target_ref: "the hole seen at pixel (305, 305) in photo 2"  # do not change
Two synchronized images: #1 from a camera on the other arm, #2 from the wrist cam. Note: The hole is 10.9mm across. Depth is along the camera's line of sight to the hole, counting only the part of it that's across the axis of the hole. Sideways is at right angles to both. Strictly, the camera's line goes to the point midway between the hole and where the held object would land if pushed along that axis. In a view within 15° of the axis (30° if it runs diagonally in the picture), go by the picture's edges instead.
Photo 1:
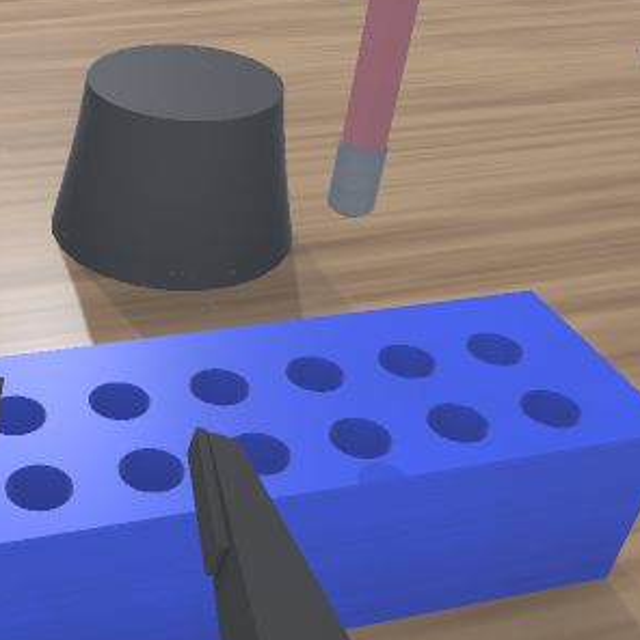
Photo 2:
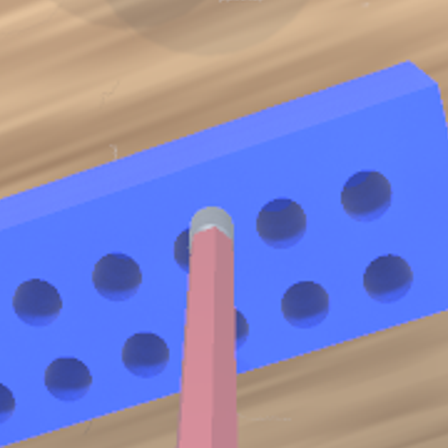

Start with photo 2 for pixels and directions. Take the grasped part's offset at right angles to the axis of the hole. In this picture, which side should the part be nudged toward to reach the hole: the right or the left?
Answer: It should be nudged toward the right.
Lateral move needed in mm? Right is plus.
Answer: 16.3 mm
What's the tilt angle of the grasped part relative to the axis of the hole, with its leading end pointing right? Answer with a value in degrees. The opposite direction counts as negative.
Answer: 1
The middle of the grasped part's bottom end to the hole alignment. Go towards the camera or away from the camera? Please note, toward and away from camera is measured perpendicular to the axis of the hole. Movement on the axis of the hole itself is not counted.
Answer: Away
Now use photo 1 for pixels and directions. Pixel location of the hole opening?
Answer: (457, 422)
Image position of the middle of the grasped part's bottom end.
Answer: (349, 207)
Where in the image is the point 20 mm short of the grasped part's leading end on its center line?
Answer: (372, 99)
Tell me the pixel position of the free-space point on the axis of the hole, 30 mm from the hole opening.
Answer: (506, 274)
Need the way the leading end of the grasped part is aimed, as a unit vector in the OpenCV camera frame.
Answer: [-0.02, 0.73, 0.68]
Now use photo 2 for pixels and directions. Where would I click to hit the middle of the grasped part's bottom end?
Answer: (211, 226)
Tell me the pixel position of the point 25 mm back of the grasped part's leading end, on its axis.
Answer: (210, 270)
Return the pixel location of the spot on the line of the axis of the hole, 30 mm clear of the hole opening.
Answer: (316, 350)
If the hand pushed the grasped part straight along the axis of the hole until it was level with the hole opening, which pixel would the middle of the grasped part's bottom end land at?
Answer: (211, 194)
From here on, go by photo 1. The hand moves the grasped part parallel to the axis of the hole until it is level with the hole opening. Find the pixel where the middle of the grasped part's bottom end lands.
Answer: (322, 337)
